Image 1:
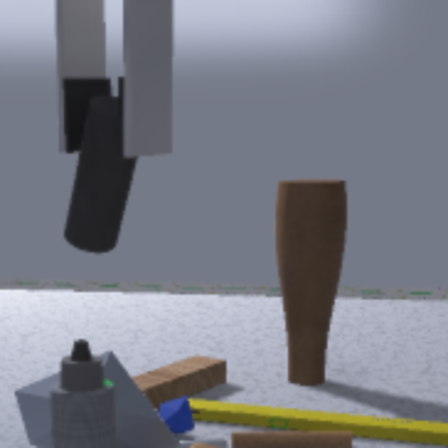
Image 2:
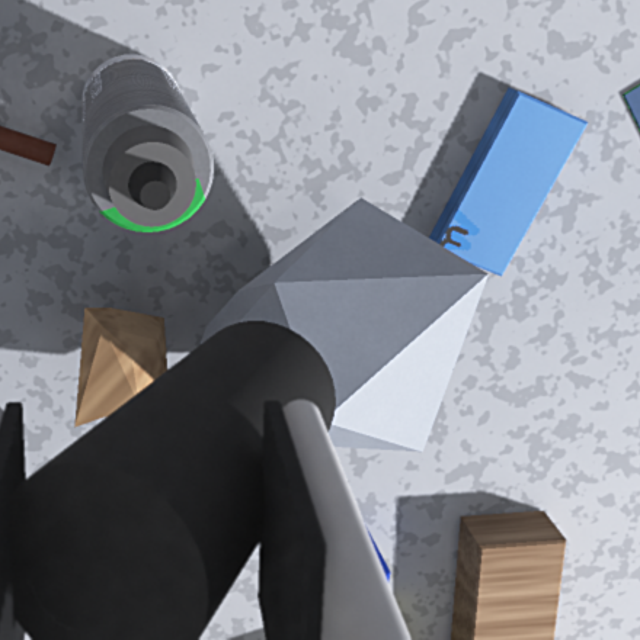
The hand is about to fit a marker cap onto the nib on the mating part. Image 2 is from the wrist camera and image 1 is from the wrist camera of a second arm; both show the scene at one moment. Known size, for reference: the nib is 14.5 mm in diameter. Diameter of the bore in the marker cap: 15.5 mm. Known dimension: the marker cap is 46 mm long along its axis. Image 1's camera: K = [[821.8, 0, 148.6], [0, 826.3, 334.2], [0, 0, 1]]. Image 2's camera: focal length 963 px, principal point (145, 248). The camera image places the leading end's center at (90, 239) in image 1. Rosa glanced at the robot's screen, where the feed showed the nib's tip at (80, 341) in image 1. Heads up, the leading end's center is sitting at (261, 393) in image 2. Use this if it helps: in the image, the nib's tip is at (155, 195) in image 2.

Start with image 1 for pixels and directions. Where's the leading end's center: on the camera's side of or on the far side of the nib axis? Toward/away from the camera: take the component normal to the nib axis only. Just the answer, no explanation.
Far side
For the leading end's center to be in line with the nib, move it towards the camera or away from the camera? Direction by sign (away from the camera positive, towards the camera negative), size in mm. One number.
-19
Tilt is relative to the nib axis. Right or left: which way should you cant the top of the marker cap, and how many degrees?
Left, 12 degrees
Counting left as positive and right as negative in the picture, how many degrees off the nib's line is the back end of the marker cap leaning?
-12°
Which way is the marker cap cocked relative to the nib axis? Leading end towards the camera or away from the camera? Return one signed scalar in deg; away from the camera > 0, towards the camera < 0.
25
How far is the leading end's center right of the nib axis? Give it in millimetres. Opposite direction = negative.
4
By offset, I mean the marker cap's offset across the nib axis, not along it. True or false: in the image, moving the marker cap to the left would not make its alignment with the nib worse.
True
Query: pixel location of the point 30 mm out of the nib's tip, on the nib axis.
(77, 246)
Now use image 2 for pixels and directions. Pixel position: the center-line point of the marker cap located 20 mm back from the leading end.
(207, 452)
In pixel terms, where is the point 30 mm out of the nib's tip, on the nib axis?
(174, 266)
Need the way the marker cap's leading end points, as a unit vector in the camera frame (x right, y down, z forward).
[0.38, -0.16, 0.91]
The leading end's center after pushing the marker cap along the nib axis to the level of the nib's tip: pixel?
(225, 298)
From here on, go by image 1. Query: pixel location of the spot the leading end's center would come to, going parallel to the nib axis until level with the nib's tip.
(92, 328)
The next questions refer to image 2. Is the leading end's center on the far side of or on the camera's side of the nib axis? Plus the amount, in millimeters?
19 mm to the far side
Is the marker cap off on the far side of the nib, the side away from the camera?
Yes
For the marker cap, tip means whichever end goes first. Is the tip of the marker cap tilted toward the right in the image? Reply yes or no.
yes
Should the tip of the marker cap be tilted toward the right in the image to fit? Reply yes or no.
no
